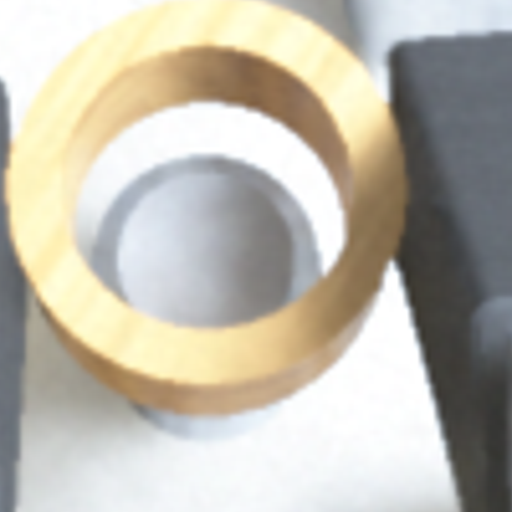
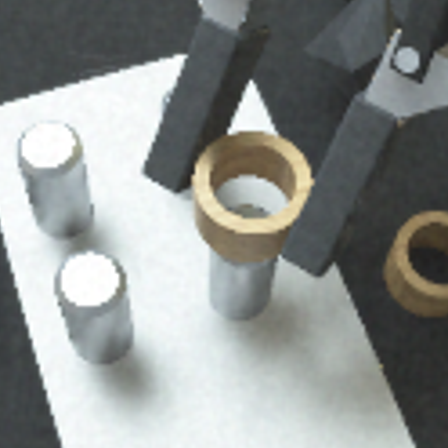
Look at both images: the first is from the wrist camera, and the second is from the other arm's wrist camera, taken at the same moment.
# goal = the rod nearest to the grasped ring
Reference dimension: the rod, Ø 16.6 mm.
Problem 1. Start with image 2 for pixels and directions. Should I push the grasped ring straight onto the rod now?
Yes. It's lined up and straight, so guide it straight on.
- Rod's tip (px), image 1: x=206, y=258
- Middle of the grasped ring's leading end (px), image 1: x=207, y=234
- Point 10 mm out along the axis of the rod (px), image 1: x=206, y=226
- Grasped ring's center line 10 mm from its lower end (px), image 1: x=206, y=199
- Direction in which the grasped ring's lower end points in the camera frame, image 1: [0.05, 0.32, 0.95]
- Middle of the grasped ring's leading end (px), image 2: x=249, y=212
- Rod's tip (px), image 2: x=246, y=231
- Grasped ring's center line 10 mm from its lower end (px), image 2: x=251, y=189
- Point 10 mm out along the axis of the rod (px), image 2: x=249, y=210
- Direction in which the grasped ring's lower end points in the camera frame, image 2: [0.01, 0.49, 0.87]
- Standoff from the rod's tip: 8.8 mm
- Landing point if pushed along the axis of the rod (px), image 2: x=246, y=230
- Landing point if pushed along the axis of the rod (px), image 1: x=207, y=262
